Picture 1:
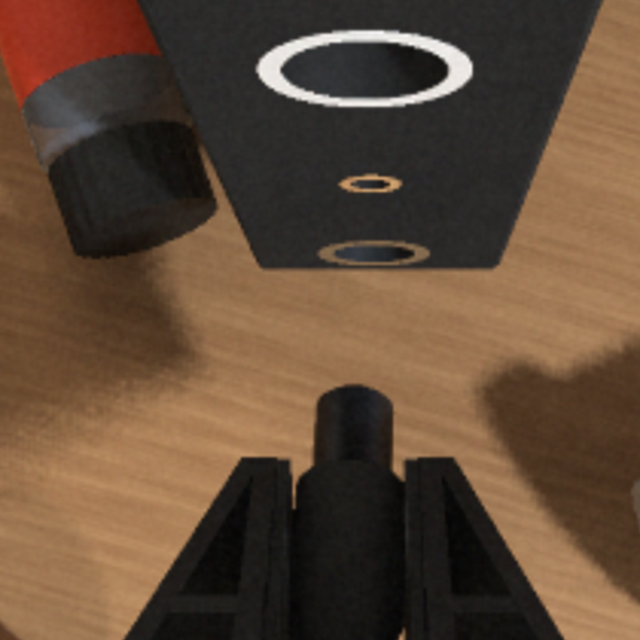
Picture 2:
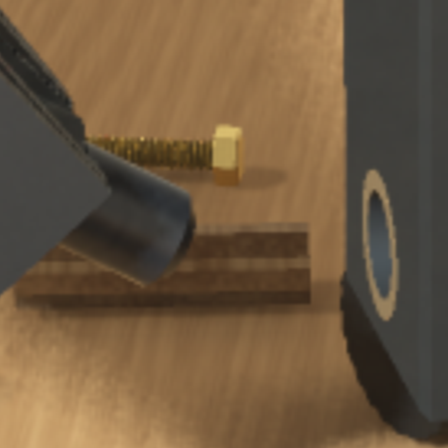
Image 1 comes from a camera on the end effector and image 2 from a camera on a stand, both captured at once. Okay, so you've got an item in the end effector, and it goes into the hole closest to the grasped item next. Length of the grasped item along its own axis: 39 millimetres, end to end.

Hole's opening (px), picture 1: [373, 253]
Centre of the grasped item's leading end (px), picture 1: [355, 400]
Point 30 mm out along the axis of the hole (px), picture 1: [374, 486]
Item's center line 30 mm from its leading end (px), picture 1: [345, 607]
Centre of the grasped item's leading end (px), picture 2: [177, 244]
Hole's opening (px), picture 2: [379, 244]
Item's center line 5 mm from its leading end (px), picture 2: [131, 222]
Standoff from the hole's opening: 19.1 mm
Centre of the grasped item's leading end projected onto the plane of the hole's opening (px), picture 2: [374, 226]
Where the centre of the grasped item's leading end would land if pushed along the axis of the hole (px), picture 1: [355, 252]
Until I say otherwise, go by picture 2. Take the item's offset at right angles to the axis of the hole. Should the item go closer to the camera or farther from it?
Closer
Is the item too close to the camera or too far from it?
Too far
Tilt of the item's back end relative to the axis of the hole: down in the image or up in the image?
Up
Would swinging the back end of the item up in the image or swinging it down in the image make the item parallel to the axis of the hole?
Down
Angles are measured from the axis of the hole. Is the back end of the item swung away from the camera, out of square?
No
